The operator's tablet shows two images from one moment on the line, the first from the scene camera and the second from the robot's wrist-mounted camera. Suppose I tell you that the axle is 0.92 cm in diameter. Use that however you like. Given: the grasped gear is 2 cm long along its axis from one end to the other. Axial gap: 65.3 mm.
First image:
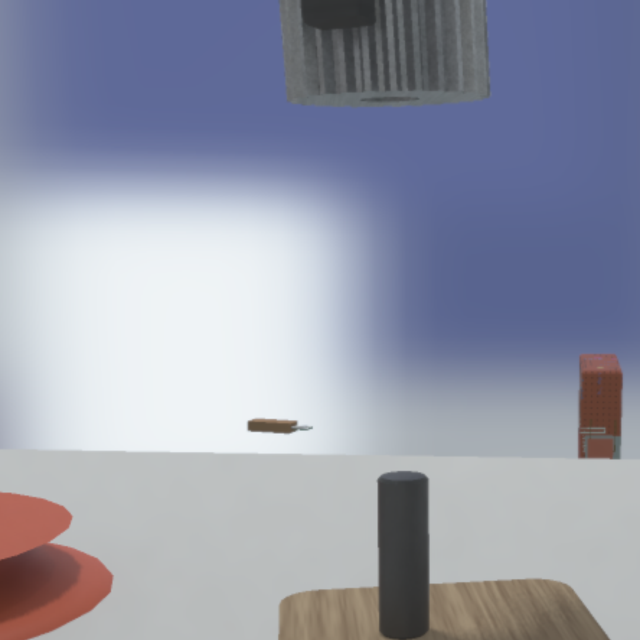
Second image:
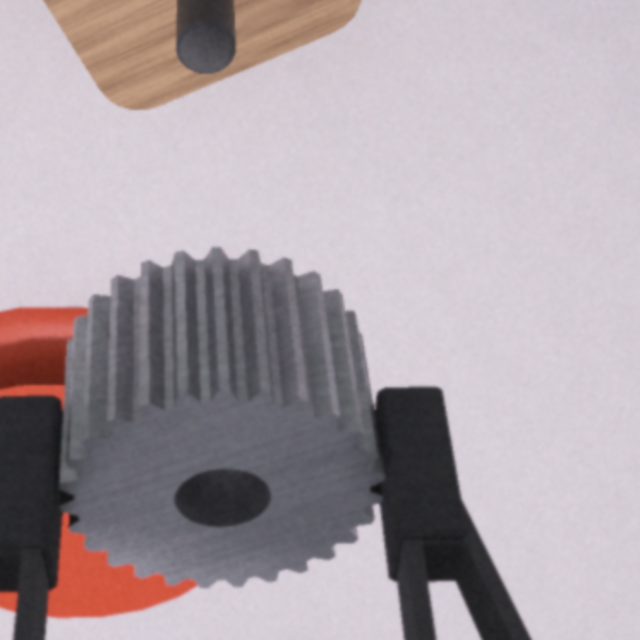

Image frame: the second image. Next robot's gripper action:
Tilt the grasped gear's back end 3° toward the viewer, pivoting on its leading end. Shift the grasped gear 0.001 m to the left and 0.002 m toward the viewer. Then slide it straight on.
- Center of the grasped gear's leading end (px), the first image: (389, 99)
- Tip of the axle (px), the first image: (403, 475)
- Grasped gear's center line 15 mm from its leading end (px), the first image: (384, 6)
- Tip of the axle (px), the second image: (206, 49)
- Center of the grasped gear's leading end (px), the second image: (215, 357)
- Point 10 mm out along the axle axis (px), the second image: (206, 85)
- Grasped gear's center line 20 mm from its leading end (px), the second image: (222, 497)
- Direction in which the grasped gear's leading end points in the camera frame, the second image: [-0.05, -0.73, 0.68]
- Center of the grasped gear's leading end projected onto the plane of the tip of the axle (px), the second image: (210, 59)
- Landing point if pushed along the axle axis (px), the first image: (393, 475)
